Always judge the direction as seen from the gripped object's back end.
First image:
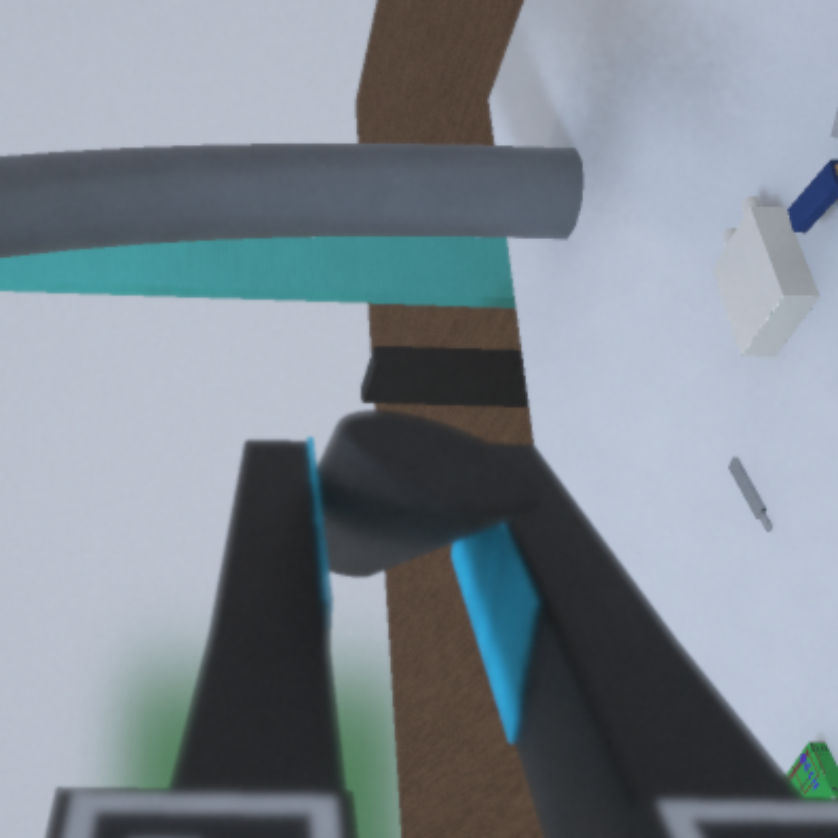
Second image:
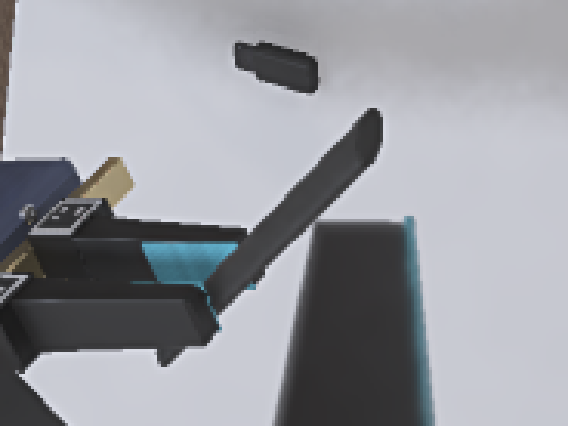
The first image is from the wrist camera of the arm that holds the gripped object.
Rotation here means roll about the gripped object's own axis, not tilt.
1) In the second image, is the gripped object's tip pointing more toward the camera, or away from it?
Toward

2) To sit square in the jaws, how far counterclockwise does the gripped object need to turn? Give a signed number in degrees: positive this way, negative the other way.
+20
